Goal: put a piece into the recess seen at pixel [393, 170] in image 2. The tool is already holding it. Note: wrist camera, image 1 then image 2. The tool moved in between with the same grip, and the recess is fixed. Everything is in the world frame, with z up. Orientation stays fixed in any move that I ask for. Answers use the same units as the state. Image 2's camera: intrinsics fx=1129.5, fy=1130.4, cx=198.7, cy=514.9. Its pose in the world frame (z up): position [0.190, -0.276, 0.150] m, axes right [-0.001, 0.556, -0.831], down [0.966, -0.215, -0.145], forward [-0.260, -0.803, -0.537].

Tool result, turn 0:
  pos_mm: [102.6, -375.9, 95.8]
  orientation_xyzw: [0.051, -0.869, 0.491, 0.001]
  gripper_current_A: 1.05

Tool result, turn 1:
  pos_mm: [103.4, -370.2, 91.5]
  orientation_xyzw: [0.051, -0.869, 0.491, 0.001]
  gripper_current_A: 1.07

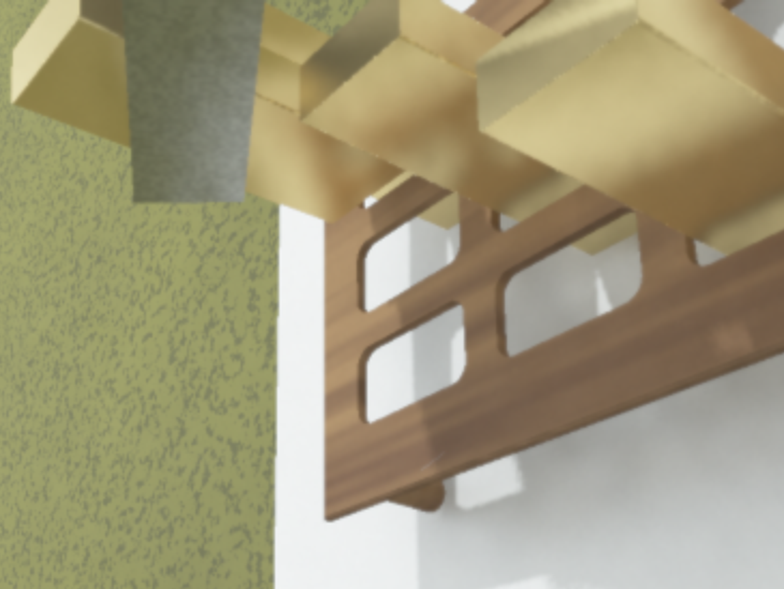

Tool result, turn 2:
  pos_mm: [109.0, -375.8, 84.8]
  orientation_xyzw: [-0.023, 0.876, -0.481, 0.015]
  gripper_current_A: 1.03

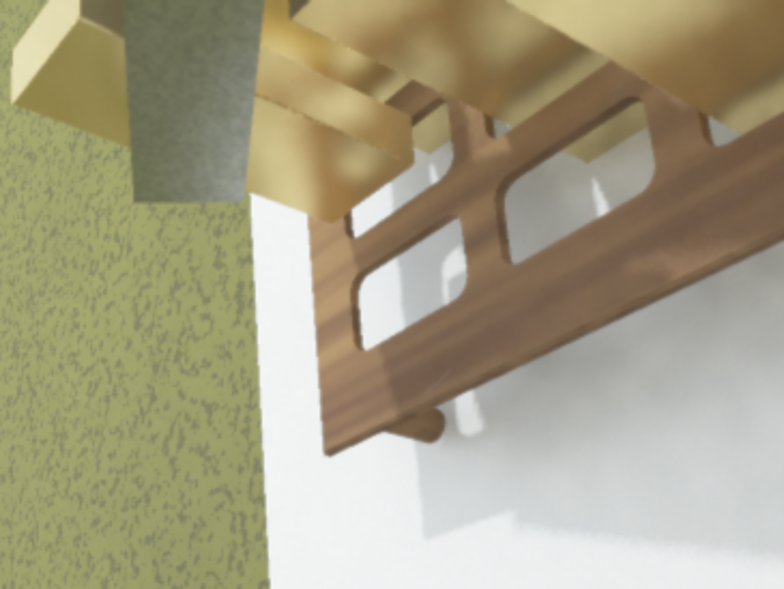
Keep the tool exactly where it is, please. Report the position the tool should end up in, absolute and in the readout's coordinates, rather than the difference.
[109.0, -375.8, 84.8]
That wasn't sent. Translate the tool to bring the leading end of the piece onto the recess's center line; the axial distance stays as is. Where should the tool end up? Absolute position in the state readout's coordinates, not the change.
[108.9, -374.0, 84.8]
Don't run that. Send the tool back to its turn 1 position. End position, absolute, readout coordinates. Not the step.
[103.4, -370.2, 91.5]
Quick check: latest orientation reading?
[-0.023, 0.876, -0.481, 0.015]
